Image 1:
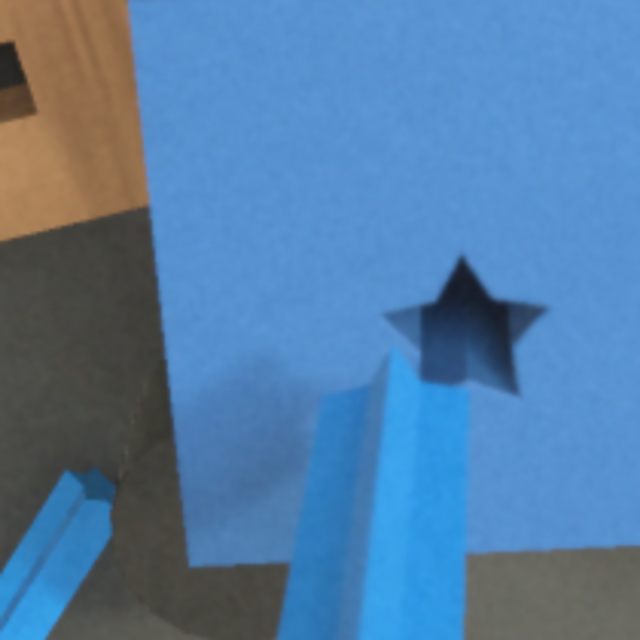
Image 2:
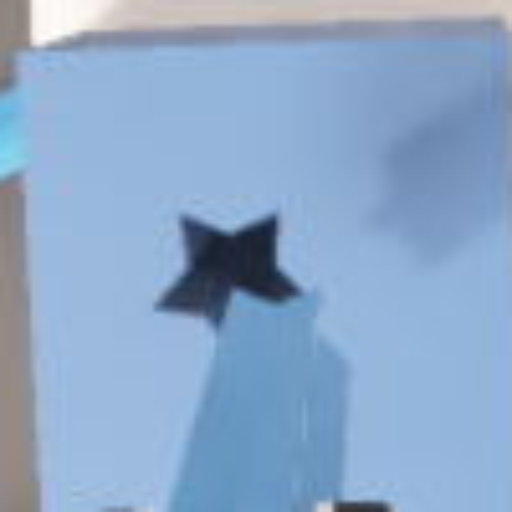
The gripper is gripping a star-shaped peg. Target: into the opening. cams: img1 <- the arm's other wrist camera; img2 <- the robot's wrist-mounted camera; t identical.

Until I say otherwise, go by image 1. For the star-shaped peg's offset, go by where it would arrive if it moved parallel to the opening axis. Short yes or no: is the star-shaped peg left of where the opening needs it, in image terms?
Yes
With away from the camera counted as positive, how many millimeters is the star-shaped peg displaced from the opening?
-2 mm
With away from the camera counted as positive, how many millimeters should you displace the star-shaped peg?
2 mm
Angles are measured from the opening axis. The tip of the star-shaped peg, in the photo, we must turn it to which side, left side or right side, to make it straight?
left
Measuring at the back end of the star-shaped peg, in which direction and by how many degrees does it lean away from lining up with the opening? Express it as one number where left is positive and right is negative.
+2°
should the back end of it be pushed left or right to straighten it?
right
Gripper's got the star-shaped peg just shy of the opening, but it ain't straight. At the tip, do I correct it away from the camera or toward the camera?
Toward
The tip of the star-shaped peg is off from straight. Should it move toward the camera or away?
toward
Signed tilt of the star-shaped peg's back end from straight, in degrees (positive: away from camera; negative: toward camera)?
-3°
